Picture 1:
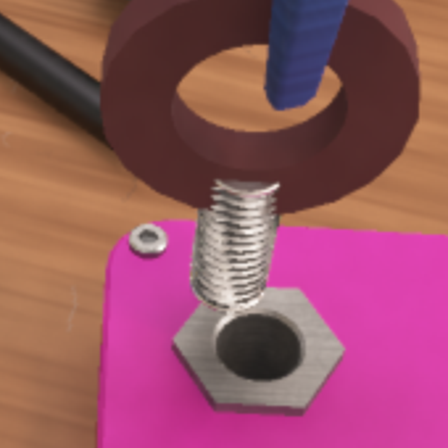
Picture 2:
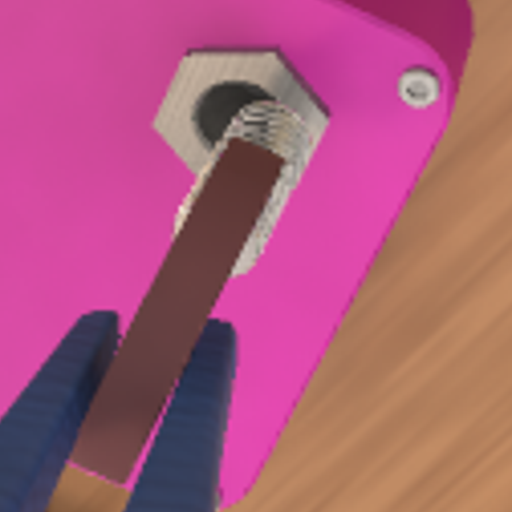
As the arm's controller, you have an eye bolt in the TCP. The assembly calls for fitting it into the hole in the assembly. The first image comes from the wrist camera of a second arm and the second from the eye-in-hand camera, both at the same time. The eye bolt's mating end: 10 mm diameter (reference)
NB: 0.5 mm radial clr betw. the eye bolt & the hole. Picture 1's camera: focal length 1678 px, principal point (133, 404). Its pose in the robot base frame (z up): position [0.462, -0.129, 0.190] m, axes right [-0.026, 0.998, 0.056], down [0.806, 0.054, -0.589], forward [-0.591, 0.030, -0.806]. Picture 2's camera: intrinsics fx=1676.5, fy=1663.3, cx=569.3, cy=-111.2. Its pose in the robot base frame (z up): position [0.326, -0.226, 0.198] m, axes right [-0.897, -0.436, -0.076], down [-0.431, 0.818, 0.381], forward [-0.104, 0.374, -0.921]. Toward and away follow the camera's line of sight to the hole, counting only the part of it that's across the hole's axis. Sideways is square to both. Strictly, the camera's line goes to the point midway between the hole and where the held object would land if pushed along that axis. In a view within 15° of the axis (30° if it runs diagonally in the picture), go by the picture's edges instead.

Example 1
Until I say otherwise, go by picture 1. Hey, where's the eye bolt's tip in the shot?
(227, 283)
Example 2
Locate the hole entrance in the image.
(259, 344)
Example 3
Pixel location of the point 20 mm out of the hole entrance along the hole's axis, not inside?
(278, 239)
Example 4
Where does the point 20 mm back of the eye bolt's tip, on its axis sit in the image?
(244, 176)
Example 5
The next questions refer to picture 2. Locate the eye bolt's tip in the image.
(271, 135)
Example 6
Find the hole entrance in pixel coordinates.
(240, 123)
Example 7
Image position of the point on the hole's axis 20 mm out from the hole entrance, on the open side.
(194, 213)
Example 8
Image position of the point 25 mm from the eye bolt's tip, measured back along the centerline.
(207, 255)
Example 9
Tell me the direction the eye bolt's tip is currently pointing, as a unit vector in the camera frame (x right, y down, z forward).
[0.10, -0.37, 0.92]
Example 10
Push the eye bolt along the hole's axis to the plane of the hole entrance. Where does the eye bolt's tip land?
(284, 107)
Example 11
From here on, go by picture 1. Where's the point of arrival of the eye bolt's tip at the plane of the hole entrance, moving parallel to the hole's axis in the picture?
(222, 317)
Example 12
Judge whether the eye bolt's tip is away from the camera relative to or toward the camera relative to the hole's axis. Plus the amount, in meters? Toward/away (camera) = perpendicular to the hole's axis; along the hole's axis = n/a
0.0033 m away
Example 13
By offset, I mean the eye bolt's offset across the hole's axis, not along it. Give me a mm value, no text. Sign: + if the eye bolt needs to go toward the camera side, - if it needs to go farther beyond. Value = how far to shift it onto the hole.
3.3
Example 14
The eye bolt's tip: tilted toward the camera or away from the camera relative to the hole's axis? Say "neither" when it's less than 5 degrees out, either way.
neither
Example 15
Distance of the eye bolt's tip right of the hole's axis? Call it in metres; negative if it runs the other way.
-0.0053
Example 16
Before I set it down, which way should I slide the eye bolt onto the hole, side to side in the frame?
Right
